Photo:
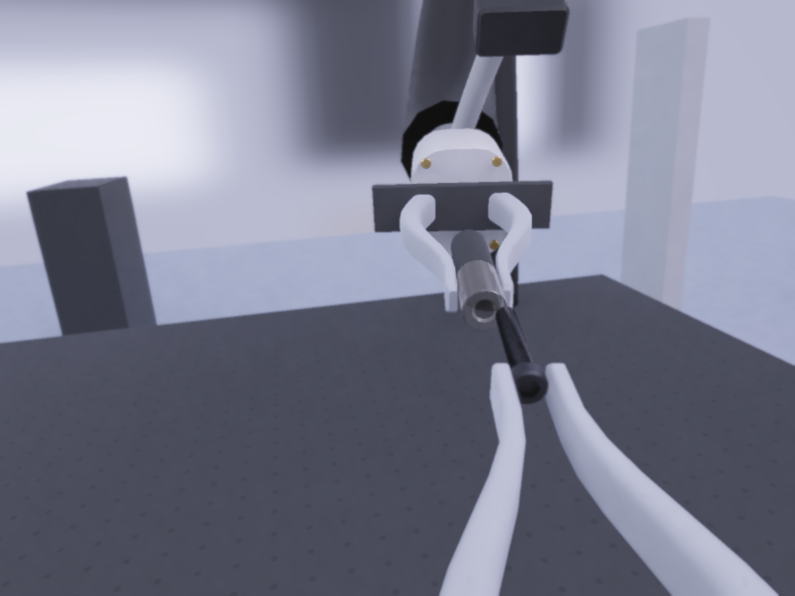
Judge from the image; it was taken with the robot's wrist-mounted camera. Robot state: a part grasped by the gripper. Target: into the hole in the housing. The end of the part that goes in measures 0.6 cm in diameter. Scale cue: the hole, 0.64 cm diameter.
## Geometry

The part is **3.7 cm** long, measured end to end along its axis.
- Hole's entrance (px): (484, 310)
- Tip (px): (505, 314)
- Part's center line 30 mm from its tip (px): (523, 372)
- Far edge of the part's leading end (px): (507, 323)
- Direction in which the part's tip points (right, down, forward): [0.00, -0.44, 0.90]
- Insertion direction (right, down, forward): [0.00, -0.44, 0.90]
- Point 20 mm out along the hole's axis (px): (493, 343)
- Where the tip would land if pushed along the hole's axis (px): (499, 297)
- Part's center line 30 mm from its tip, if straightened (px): (523, 372)

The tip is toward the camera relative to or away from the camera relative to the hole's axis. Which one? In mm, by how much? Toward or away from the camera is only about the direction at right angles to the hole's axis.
Toward, 3.0 mm

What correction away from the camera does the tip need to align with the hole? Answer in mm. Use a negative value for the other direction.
3.0
